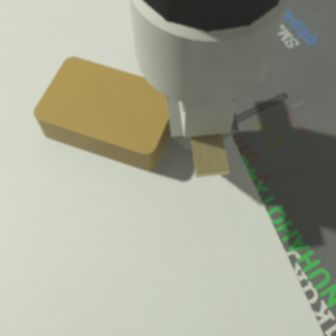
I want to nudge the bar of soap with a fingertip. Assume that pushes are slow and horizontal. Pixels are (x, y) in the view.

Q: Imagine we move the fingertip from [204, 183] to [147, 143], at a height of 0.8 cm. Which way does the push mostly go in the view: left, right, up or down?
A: left

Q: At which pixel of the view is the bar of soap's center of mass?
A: [109, 112]

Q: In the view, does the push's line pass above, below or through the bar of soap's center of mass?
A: Through it

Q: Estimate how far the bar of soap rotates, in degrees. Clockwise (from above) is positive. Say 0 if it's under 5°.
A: 0
